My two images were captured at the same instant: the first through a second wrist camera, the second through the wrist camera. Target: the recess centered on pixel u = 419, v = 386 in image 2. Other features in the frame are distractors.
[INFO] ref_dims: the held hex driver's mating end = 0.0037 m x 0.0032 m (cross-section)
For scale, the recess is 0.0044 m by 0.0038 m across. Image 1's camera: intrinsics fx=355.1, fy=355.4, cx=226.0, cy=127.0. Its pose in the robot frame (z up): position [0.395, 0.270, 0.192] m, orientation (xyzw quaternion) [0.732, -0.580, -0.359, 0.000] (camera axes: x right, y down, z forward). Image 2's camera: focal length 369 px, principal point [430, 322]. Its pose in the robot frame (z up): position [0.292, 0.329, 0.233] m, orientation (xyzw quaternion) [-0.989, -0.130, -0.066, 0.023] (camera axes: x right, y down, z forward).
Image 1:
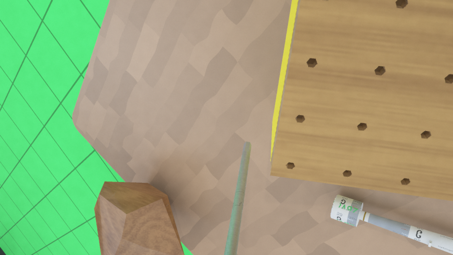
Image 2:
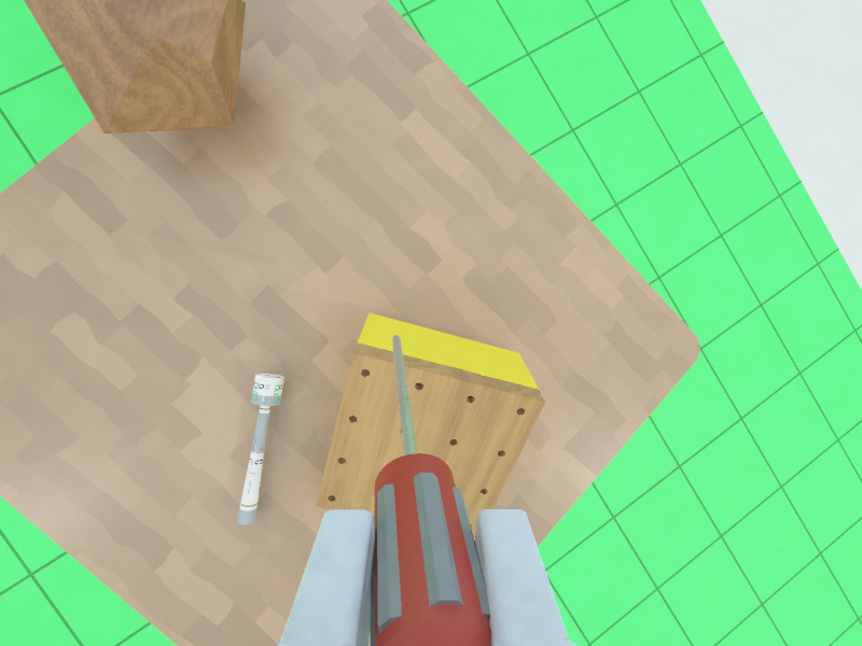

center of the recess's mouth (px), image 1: [300, 119]
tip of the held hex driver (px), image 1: [247, 144]
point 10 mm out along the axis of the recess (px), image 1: [301, 130]
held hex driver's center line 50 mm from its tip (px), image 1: [237, 208]
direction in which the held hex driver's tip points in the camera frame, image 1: [0.12, -0.40, 0.91]
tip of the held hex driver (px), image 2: [396, 338]
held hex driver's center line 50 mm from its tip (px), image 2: [404, 402]
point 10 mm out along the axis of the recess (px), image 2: [418, 398]
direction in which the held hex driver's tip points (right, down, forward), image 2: [-0.14, -0.40, 0.91]
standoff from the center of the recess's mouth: 0.3 mm
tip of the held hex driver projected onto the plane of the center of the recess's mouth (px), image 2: [396, 337]
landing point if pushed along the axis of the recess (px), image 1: [247, 144]
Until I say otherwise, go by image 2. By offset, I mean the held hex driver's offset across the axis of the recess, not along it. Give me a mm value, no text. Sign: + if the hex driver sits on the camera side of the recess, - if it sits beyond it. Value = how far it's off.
24.8
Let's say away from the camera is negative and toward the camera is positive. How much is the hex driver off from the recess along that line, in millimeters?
+24.8 mm
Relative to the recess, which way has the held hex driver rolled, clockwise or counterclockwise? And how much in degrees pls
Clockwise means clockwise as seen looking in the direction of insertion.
Unclear from this view: somewhere between 29 degrees clockwise and 4 degrees counterclockwise. I'd look again from closer, or from another side.
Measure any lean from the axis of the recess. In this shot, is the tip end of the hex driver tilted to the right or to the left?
It's tilted to the left.
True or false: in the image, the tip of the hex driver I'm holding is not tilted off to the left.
False
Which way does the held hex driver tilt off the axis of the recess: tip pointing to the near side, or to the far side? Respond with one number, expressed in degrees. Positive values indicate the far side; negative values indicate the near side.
-1
